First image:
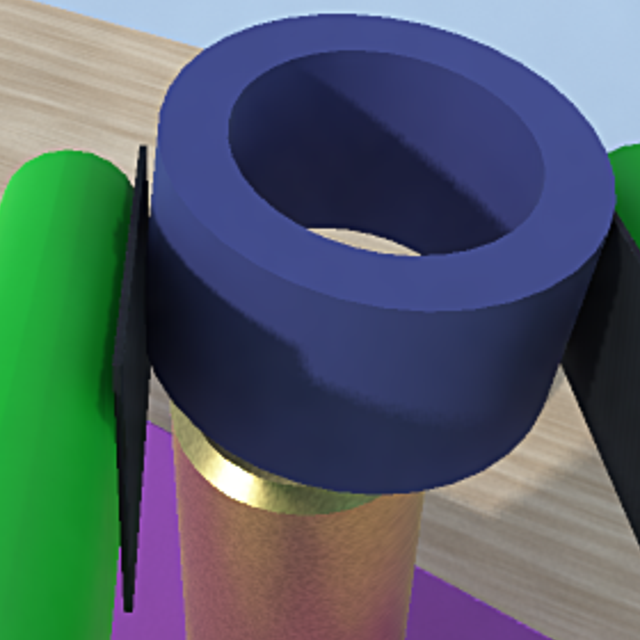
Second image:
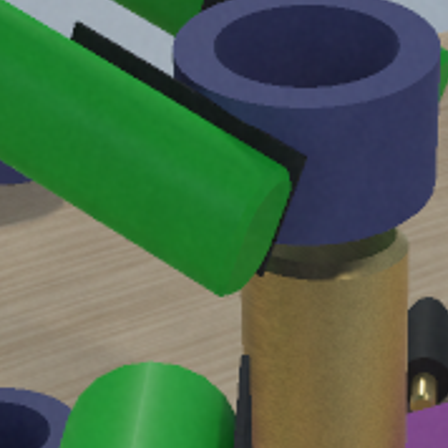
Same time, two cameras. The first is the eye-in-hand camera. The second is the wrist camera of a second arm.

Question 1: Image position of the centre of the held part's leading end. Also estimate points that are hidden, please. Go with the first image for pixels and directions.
[345, 326]
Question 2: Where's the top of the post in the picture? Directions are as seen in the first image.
[302, 387]
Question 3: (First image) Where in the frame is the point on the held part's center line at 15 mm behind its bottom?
[372, 204]
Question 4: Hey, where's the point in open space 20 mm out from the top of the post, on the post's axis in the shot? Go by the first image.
[307, 247]
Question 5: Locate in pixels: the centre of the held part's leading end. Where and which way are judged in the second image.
[307, 178]
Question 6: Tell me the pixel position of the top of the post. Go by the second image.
[324, 232]
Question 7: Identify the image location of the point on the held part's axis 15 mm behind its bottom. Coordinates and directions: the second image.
[306, 87]
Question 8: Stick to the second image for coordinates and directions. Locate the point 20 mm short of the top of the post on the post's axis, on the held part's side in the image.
[323, 107]
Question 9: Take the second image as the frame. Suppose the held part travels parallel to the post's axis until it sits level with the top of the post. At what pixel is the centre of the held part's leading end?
[308, 240]
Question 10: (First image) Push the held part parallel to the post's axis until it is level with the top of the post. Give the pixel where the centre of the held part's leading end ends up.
[340, 393]
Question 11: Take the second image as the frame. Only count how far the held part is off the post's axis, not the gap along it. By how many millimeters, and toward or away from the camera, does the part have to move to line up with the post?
3 mm away from the camera.
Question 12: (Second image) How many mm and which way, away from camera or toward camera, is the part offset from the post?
3 mm toward the camera.
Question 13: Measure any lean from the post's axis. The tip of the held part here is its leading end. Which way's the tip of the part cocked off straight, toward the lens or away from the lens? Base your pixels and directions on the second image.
Away
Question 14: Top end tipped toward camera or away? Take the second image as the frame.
toward
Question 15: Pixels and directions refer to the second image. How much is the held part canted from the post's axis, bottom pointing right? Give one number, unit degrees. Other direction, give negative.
0
